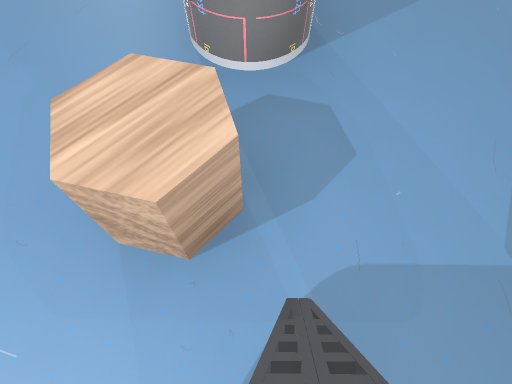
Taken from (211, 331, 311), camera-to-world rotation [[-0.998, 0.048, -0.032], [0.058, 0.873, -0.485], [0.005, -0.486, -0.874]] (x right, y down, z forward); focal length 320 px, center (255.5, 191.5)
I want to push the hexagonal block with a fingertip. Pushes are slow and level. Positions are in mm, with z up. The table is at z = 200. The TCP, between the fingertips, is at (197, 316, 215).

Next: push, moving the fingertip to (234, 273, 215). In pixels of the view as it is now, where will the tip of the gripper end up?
(178, 183)

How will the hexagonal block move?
It slides along with almost no turn.

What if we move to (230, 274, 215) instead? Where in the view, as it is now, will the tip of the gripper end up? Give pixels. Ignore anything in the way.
(191, 185)

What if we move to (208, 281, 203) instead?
(253, 215)

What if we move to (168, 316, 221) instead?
(409, 293)
